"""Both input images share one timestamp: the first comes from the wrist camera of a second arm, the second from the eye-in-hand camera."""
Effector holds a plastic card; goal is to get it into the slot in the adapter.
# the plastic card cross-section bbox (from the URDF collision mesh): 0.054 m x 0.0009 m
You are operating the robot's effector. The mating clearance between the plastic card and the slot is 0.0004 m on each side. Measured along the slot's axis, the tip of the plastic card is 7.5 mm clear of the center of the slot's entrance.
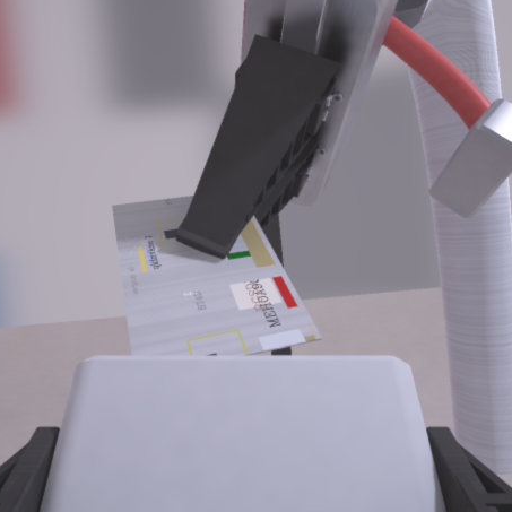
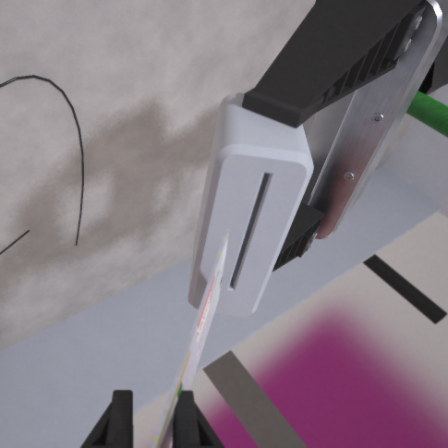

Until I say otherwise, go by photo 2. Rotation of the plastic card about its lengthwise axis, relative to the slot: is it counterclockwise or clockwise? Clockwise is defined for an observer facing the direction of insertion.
counterclockwise

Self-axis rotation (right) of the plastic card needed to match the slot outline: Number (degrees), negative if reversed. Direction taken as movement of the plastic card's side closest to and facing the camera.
4

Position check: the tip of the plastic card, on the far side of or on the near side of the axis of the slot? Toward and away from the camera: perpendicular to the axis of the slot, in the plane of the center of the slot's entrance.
far side

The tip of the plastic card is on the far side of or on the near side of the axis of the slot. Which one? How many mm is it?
far side, 6.8 mm

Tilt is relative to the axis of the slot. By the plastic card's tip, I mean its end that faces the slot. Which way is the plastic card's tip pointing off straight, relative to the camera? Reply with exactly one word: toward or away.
toward

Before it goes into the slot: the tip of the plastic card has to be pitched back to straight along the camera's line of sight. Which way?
Away from the lens

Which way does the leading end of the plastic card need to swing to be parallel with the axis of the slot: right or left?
left

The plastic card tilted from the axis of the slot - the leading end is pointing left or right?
right

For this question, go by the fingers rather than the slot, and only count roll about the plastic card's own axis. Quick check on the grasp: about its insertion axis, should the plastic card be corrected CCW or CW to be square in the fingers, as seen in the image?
CW

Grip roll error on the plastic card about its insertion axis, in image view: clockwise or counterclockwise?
counterclockwise

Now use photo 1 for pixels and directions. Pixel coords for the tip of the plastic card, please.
(233,358)

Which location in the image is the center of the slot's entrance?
(264,374)

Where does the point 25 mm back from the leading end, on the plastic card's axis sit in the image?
(212,297)

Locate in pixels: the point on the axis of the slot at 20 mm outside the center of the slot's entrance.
(262,306)

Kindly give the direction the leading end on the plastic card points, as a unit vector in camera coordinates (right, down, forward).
[0.29, 0.57, -0.77]

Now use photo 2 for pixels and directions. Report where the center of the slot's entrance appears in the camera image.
(246,240)

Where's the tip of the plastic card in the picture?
(222,269)

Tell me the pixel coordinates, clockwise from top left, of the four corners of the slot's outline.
(263,176), (269,176), (233,288), (229,288)

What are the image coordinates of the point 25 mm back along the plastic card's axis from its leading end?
(199,338)

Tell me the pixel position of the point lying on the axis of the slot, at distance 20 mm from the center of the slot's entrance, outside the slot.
(247,286)

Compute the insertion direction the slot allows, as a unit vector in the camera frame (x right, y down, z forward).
[0.16, -0.65, 0.74]

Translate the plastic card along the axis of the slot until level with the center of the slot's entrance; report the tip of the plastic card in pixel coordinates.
(222,253)

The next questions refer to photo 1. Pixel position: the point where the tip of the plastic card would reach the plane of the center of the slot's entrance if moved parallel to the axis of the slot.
(233,384)

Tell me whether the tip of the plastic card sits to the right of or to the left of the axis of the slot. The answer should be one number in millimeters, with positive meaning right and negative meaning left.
-8.3

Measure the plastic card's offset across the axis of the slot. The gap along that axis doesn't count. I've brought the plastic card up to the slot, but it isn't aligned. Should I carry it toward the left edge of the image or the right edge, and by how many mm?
The right edge, 8.3 mm

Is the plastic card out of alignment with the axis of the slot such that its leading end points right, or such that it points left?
right
